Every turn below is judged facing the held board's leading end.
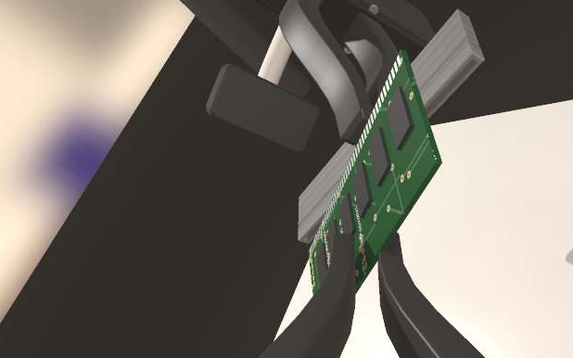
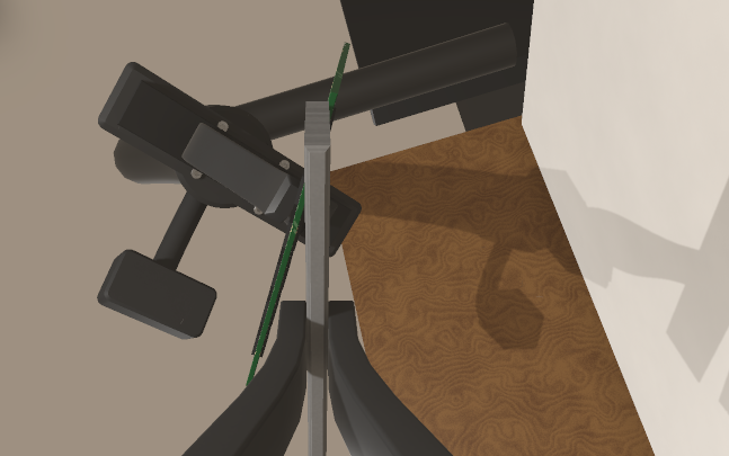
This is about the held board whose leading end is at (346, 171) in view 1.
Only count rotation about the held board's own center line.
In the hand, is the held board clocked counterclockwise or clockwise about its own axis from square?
counterclockwise
